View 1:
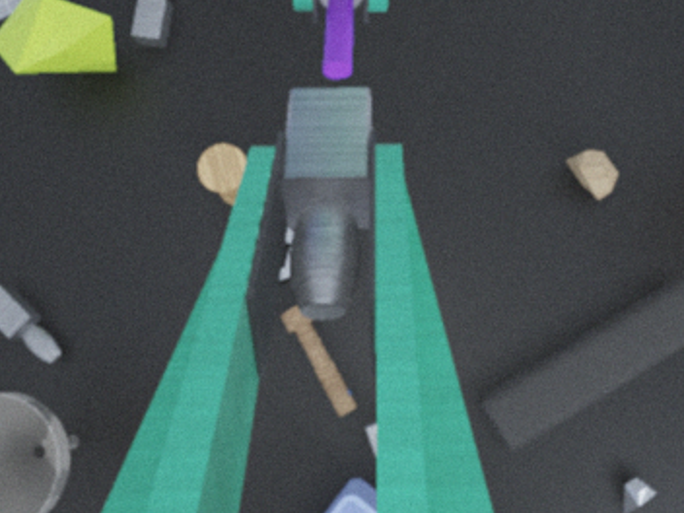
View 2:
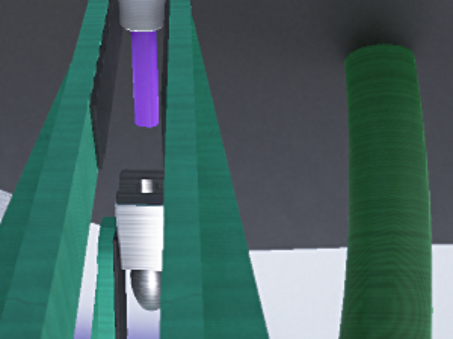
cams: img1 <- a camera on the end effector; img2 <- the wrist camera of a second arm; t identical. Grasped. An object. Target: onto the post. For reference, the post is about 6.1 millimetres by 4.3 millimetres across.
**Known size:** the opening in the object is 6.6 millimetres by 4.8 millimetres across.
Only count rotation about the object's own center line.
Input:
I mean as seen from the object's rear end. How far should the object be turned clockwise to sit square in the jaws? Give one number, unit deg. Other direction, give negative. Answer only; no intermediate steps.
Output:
0
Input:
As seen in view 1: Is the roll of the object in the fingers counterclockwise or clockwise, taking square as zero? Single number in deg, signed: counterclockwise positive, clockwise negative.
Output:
0
